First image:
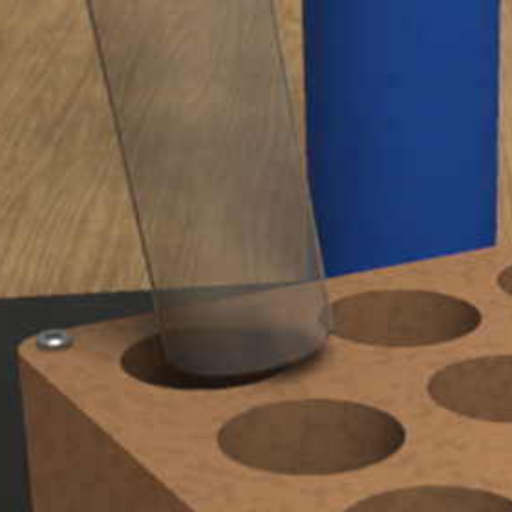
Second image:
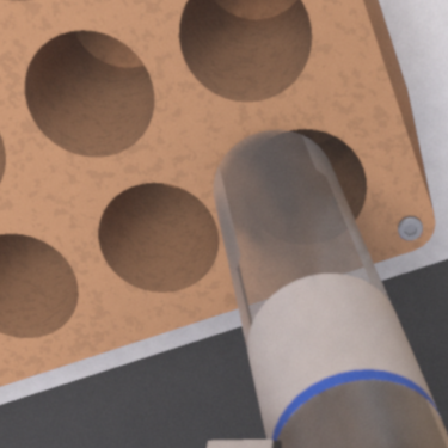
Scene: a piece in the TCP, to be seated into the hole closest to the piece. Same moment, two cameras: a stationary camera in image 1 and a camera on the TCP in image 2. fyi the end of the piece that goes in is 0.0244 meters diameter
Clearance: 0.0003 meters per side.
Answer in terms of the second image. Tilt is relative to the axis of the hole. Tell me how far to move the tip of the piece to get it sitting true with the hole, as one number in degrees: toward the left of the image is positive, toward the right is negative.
-8.7°
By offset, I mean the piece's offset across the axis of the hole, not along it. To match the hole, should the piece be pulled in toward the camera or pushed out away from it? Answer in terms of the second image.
Pushed out
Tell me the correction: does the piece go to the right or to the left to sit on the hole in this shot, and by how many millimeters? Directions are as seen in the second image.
To the right, 6.4 millimeters
